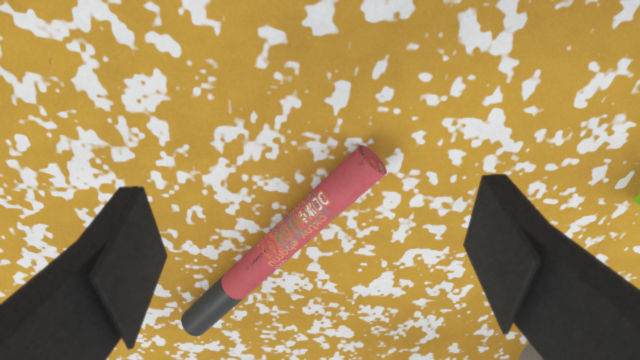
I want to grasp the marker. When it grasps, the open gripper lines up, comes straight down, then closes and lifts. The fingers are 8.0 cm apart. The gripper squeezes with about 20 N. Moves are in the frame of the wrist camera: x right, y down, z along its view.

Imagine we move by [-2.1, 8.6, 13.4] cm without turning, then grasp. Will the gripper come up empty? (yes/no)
yes

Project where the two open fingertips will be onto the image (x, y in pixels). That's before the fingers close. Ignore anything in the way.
[213, 344] and [349, 338]

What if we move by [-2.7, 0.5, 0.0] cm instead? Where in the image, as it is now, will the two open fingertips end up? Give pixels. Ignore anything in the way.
[50, 241] and [366, 230]

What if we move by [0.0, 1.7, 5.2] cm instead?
[211, 251] and [420, 244]
